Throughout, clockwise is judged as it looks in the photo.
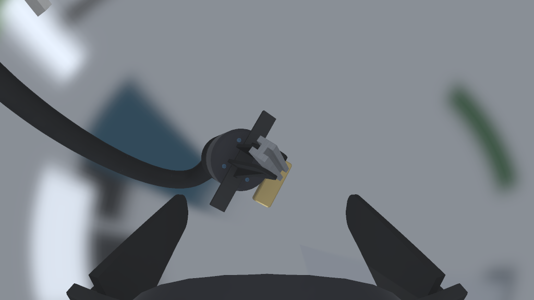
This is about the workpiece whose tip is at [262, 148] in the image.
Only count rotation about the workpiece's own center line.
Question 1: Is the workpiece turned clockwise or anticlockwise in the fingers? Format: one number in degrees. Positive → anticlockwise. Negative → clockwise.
-8
